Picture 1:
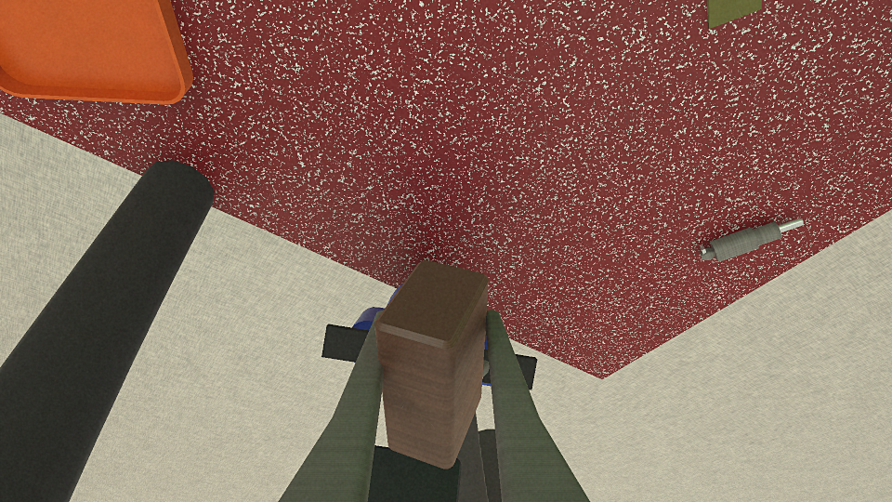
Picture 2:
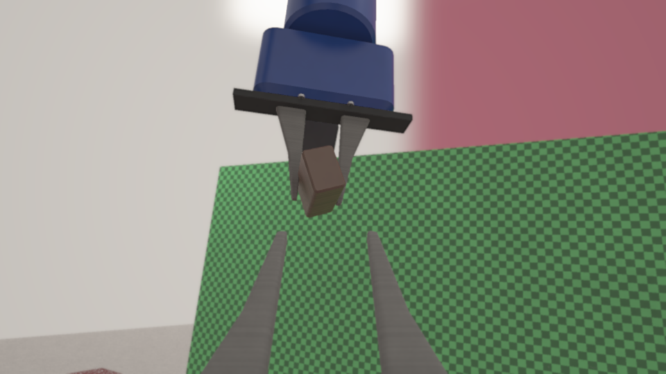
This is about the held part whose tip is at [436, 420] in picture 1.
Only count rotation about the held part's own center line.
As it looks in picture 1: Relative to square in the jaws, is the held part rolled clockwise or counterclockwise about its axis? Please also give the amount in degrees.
Clockwise, 21.3 degrees
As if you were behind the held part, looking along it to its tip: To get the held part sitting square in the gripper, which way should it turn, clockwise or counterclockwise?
Counterclockwise
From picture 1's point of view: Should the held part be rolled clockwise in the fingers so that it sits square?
No
